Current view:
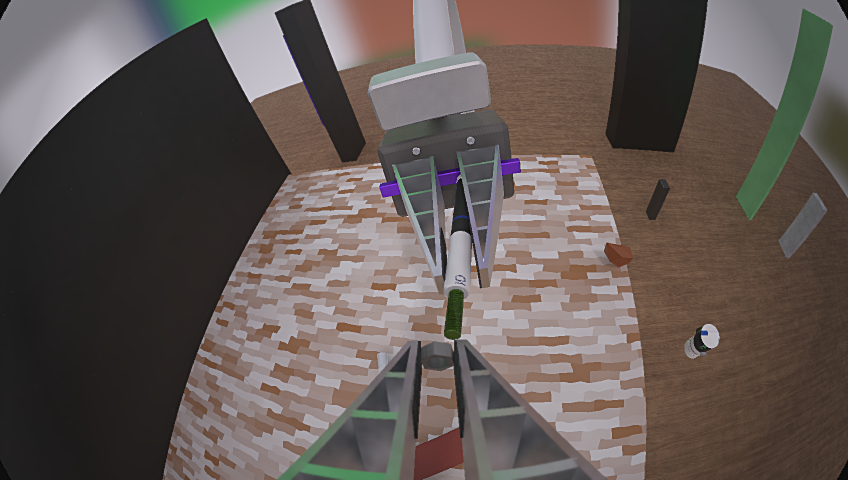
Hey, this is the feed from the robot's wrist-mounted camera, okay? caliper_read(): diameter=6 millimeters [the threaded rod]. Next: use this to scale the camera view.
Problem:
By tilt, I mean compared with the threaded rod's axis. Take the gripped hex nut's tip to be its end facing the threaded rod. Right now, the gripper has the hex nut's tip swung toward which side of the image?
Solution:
Left

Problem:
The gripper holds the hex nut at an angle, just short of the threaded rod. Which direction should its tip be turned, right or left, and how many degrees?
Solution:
Right, 8 degrees

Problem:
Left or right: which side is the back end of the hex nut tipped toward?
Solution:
Right

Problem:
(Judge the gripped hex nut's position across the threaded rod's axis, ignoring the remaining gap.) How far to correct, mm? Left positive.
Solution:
-4 mm
